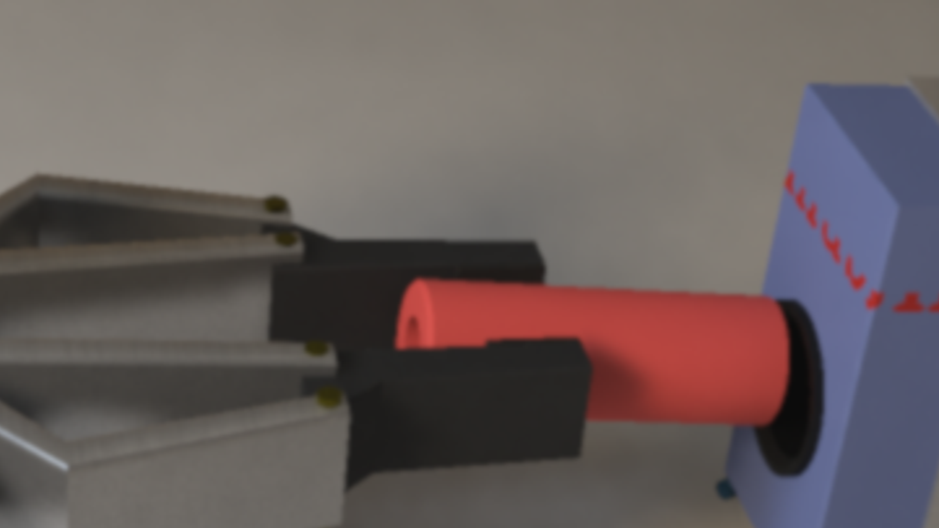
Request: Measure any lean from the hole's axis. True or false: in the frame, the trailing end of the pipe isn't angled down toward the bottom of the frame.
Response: True
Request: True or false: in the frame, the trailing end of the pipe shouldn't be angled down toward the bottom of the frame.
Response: False
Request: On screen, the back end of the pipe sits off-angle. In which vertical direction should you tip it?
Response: Down
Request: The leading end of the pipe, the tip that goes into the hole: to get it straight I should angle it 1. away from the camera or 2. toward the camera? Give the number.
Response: 2
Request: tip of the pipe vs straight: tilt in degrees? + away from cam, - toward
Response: +2°
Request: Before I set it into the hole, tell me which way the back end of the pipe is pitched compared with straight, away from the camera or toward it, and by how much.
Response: Toward the camera by 2°
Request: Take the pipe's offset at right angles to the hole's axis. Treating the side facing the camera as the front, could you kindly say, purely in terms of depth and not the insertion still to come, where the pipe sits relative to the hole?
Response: Behind it
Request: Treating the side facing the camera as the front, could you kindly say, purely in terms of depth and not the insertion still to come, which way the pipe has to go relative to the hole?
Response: Toward the front
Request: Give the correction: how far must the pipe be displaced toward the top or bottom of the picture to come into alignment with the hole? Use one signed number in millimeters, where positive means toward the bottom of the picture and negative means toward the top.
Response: +5.5 mm
